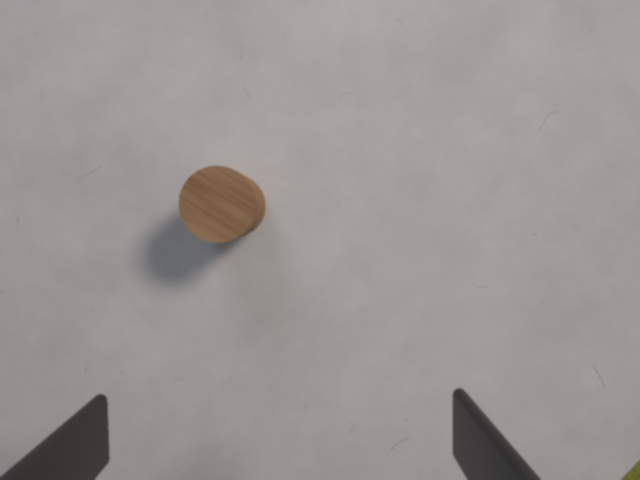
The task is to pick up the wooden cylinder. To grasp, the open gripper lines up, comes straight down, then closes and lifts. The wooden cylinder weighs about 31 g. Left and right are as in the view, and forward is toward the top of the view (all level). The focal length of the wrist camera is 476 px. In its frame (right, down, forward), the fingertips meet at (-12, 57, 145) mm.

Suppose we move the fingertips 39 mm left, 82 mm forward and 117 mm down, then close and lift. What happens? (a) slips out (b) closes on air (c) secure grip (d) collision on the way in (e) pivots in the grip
c
